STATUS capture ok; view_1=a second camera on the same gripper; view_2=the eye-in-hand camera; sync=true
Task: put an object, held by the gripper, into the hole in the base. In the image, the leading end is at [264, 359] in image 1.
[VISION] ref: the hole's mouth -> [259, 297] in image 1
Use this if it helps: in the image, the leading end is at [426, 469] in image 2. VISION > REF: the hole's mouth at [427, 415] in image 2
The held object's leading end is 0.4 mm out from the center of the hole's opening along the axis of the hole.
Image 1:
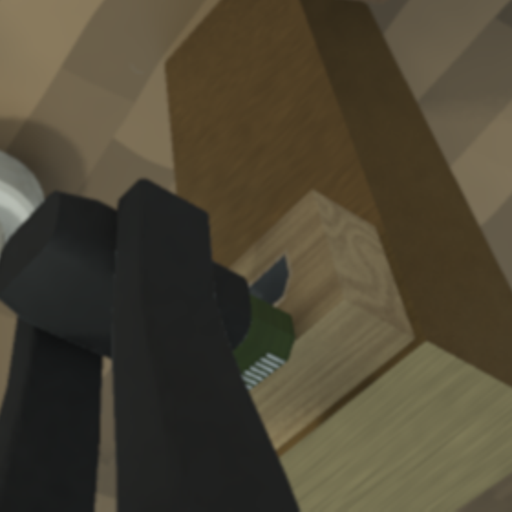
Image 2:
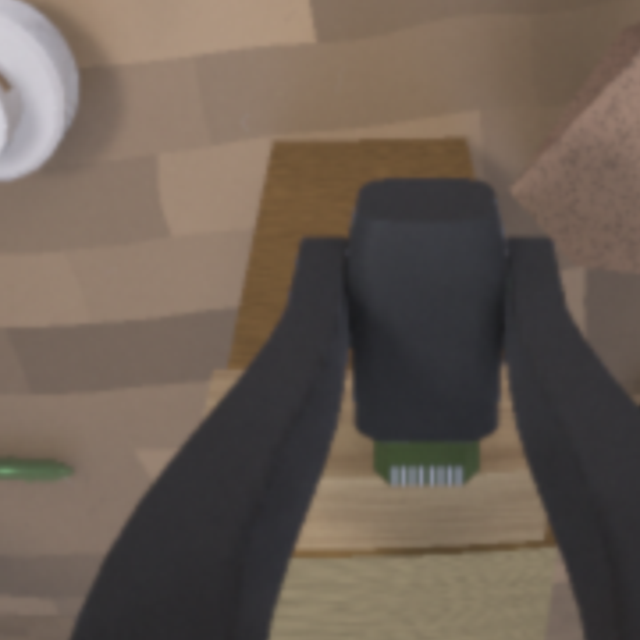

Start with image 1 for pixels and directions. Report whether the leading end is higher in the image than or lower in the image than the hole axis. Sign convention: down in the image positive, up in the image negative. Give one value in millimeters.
9
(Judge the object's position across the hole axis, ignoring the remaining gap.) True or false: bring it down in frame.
False
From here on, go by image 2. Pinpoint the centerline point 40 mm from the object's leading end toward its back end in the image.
[426, 239]
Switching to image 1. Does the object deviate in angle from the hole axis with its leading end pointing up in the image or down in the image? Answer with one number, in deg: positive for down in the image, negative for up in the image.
0
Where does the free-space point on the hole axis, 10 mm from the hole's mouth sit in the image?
[215, 274]
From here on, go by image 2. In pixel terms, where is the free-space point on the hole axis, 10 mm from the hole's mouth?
[427, 367]
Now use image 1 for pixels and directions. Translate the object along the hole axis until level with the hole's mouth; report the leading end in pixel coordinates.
[266, 360]
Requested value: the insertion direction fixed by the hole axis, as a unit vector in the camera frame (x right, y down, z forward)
[0.78, 0.50, 0.38]
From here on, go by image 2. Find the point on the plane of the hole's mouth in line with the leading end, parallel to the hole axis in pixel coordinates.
[426, 471]
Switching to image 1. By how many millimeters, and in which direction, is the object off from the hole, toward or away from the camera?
9 mm toward the camera
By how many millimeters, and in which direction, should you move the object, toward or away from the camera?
9 mm away from the camera
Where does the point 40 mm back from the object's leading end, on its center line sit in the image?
[59, 259]
